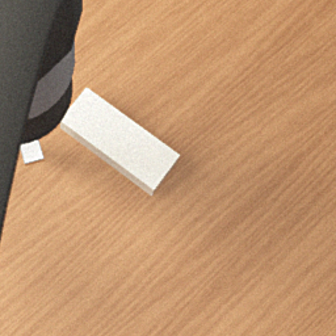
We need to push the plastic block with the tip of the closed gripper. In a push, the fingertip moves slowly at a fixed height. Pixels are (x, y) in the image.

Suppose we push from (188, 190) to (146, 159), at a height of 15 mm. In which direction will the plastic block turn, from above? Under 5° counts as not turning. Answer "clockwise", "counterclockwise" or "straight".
straight
